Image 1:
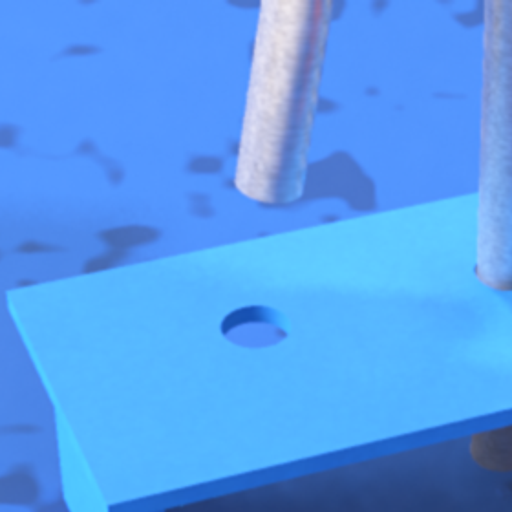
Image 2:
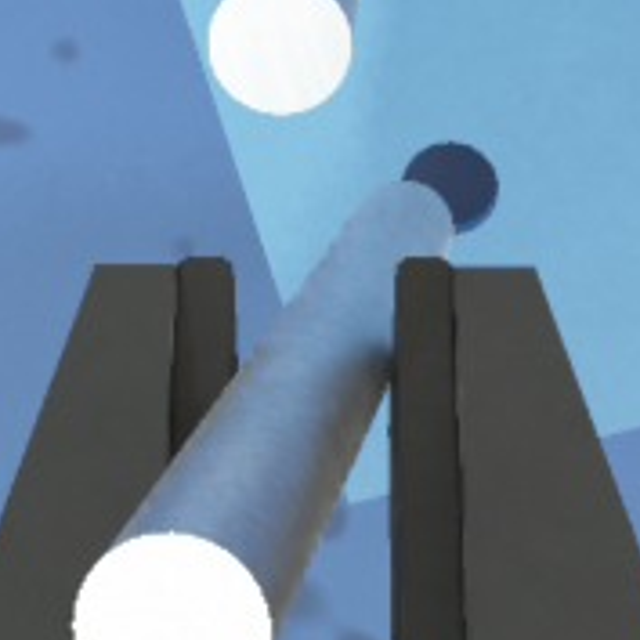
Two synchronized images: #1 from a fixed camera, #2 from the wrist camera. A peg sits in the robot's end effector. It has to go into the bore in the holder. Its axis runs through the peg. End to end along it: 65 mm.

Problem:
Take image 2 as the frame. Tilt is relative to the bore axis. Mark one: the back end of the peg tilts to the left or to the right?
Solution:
left
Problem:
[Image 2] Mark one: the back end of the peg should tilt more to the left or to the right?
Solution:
right
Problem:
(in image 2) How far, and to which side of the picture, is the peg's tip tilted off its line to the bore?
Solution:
4° to the right
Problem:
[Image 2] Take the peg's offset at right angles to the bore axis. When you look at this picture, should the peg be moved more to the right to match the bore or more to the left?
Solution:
right
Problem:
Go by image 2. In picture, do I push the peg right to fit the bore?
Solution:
Yes
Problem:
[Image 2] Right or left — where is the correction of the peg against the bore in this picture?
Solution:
Right
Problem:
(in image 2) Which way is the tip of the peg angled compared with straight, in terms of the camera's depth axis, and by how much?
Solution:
Away from the camera, 9°
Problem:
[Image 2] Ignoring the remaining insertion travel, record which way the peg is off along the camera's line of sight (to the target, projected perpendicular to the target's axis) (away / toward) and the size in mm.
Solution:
Toward, 1.3 mm
